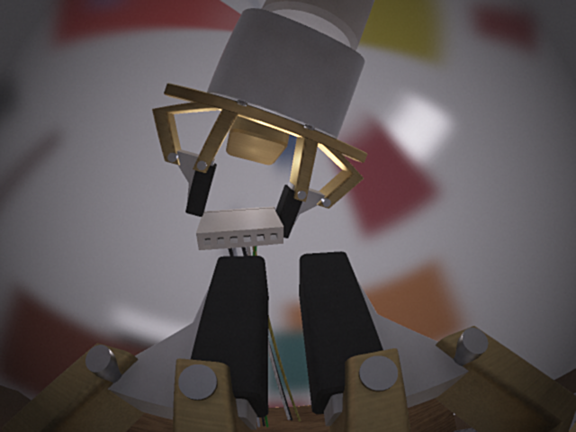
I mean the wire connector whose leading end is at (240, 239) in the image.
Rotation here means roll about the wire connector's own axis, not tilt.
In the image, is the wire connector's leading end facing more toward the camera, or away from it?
Toward

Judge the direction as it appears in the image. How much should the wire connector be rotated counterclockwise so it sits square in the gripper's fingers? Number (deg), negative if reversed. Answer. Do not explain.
-20

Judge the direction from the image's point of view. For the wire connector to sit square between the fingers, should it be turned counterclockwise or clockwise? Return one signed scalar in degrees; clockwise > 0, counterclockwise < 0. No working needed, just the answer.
20

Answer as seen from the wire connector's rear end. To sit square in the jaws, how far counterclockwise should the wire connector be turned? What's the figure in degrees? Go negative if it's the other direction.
20

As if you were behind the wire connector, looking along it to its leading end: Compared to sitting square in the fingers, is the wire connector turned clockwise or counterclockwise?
Clockwise
